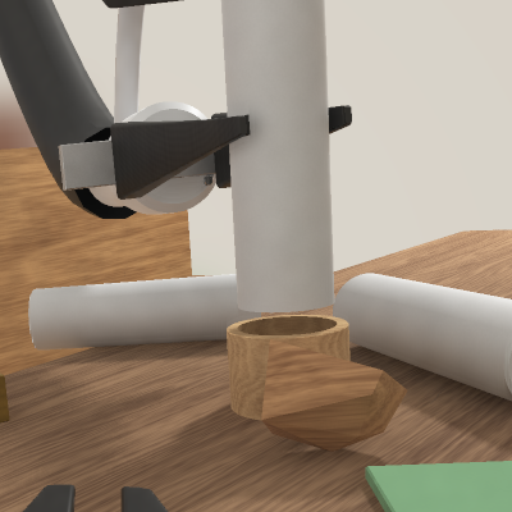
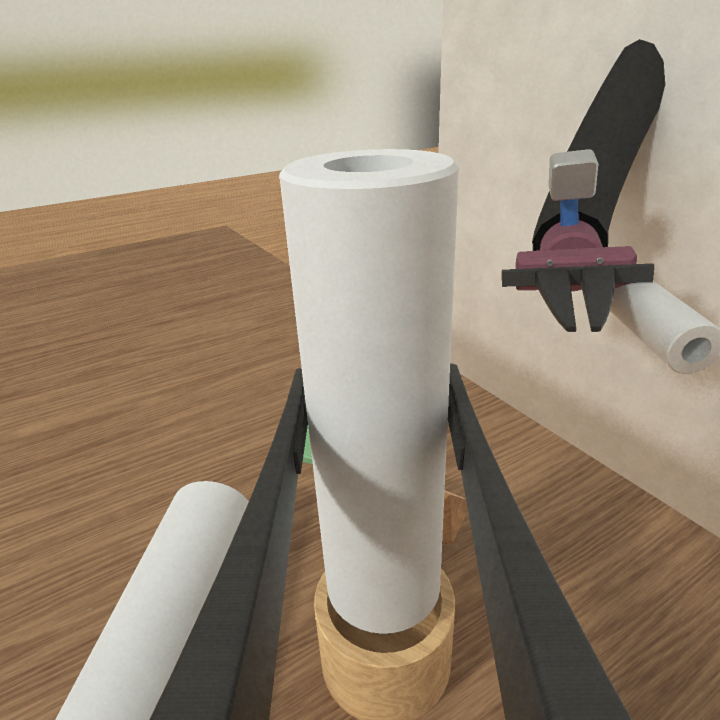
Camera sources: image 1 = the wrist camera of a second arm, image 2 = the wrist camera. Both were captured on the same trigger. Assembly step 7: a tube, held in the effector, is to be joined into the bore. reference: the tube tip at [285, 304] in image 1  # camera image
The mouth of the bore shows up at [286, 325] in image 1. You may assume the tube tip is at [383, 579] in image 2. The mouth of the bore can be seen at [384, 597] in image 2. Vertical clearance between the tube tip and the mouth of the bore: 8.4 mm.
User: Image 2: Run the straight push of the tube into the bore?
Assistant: Yes. It's lined up and straight, so slide it straight in.
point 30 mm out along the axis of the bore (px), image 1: [282, 248]
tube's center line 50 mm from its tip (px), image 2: [378, 458]
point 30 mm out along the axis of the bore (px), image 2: [382, 531]
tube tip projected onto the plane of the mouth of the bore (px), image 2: [383, 597]
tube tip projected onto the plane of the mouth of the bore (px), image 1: [286, 325]
